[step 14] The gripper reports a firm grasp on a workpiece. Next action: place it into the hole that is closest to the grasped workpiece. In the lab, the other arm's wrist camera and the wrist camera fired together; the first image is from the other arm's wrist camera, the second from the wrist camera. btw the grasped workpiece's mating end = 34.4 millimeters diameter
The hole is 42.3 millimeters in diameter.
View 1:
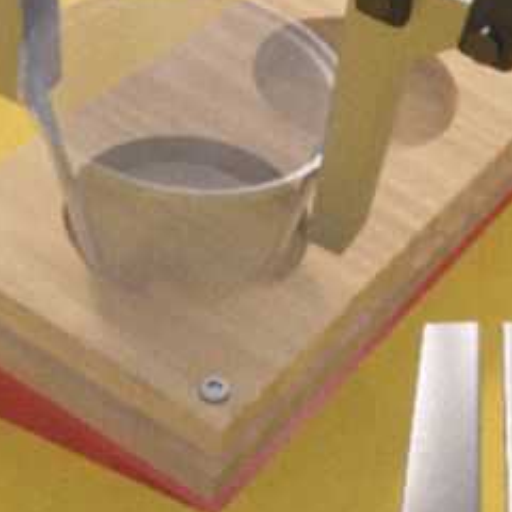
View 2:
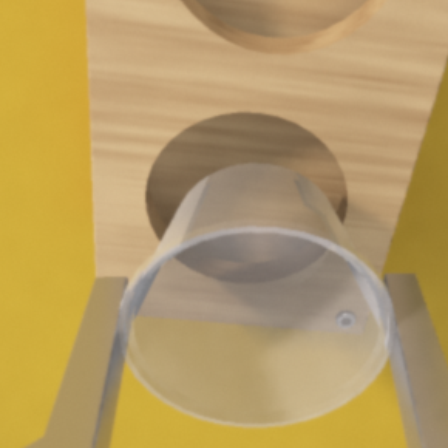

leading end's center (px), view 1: [182, 231]
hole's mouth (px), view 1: [190, 215]
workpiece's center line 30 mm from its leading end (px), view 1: [191, 92]
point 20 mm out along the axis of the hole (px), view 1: [196, 128]
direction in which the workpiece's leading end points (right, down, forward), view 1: [-0.25, 0.60, 0.76]
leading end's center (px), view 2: [256, 234]
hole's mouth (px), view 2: [247, 206]
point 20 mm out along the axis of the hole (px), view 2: [246, 265]
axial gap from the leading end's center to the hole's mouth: 2.1 mm
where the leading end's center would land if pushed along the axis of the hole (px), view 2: [256, 228]
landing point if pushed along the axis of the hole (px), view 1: [181, 239]
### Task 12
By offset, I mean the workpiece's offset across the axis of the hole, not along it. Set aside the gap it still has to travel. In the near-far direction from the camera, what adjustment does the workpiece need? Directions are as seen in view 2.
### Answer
Move it nearer the camera.
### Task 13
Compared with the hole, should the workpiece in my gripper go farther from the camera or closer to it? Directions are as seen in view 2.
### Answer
It should go closer to the camera.
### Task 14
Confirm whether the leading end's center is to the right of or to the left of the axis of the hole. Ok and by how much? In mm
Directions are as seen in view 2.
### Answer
right, 1.9 mm
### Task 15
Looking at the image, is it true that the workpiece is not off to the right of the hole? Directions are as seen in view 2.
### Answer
No
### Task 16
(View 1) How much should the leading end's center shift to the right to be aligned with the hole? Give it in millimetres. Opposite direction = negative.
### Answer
1.1
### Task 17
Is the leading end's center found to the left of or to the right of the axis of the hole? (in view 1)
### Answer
left
